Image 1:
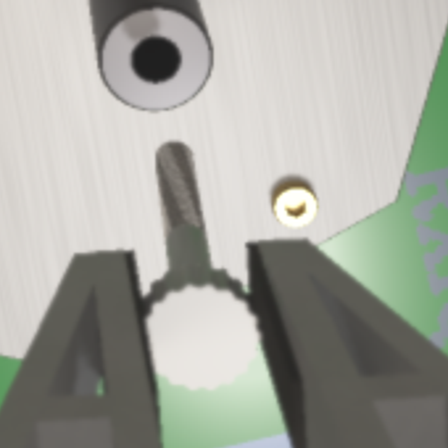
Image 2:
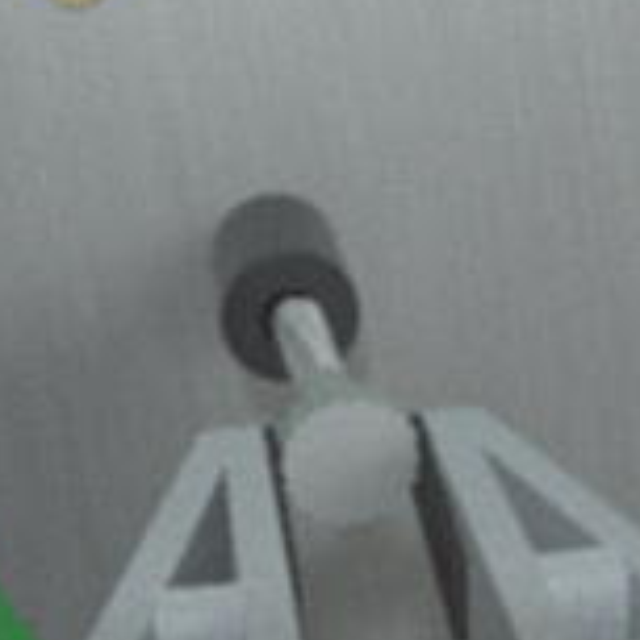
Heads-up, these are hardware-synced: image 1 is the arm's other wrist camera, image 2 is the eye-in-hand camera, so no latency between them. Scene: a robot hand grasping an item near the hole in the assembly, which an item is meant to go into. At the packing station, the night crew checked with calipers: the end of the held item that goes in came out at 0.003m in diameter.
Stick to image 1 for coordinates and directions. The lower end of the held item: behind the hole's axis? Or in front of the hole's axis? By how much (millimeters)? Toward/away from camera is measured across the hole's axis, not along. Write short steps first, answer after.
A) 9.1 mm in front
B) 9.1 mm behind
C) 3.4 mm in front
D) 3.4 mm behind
Image 1: tip at [173, 157], hole at [155, 59]
Image 2: tip at [297, 319], hole at [291, 319]
Let g be the gap along the axis, d the offset away from image 1's camera, and s the offset to the right in image 1
s ≈ -0.3 mm
In image 1 it looks 7.3 mm out along the axis: 0.42 g + 0.91 d = 7.3
In image 2 it looks 0.1 mm out along the axis: 0.33 g - 0.94 d - 0.02 s = 0.1
Solving: g = 10.0 mm, d = 3.4 mm
=> D
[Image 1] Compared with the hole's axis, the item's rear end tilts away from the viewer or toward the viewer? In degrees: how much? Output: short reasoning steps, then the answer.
If it were straight, the item would be seen about 28° from end-on
It's seen about 28° from end-on
Its rear end leans 28 - 28 = 0°
=> 0°
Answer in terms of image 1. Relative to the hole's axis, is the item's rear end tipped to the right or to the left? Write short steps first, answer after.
Tip at [173, 157]
20 mm back along its center line: [196, 309]
If it were straight, that would be at [208, 310]
The difference has a component of 11.0 px to the left
At about 15.85 px/mm, that's 11.0 / 15.85 = 0.7 mm
Its rear end leans asin(0.7 / 20) = 2° that way, so its tip points to the right
=> Left
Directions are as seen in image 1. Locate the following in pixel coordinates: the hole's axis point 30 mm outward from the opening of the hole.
[202, 262]
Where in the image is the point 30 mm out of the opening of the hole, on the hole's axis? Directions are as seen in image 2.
[334, 495]
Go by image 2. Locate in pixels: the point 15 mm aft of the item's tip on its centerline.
[329, 406]
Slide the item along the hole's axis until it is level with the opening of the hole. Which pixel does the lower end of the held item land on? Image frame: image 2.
[285, 272]
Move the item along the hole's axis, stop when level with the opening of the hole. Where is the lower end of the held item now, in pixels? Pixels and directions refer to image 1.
[160, 98]
